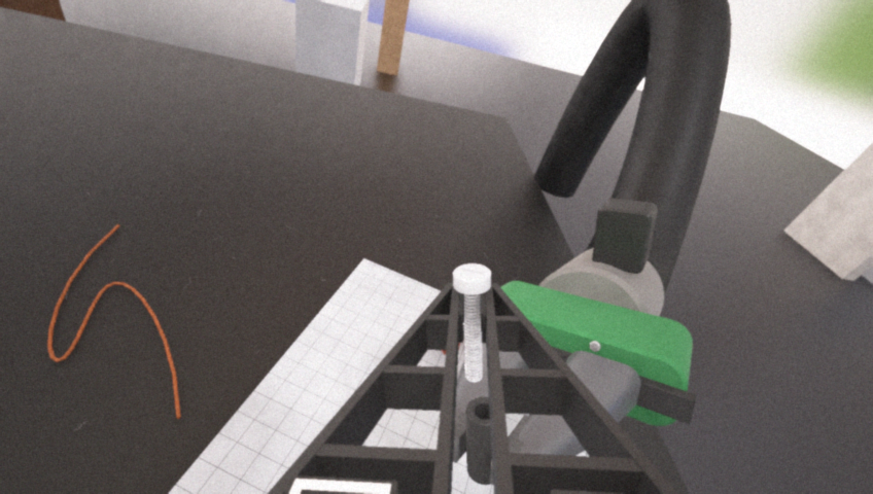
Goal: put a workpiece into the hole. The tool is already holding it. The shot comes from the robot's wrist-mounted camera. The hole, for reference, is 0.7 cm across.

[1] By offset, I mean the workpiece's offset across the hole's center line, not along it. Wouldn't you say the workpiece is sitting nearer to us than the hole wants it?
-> No

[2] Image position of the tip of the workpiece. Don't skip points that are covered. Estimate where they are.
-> (473, 376)

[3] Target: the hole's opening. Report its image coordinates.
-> (484, 409)

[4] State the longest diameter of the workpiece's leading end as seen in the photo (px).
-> 17

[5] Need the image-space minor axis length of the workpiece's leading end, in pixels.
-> 12

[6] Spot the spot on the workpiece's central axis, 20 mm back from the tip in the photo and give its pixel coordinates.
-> (472, 327)

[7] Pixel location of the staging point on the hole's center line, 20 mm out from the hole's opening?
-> (485, 360)

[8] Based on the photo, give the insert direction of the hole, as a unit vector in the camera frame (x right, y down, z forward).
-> [0.04, 0.92, 0.39]

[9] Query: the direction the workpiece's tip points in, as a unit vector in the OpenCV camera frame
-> [0.05, 0.92, 0.39]

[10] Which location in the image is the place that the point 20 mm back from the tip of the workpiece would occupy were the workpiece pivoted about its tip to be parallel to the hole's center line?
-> (473, 327)

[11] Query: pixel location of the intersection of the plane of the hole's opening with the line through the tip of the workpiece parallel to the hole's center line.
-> (473, 390)
